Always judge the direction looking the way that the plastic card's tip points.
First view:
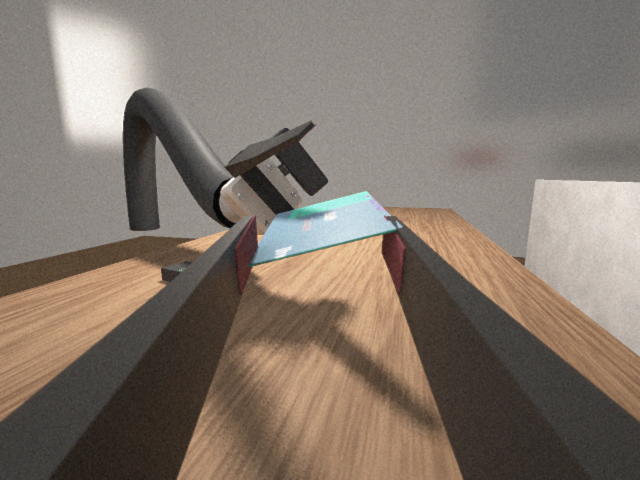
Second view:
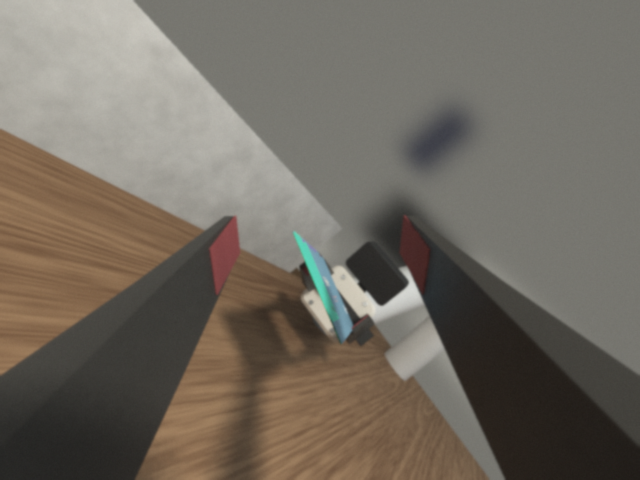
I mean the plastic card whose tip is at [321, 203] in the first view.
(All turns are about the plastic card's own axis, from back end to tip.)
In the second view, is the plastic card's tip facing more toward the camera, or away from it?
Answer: toward

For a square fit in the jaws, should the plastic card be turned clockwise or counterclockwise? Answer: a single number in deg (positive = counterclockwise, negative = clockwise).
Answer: -14

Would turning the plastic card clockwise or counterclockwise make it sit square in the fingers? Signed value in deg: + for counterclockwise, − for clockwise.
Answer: -14
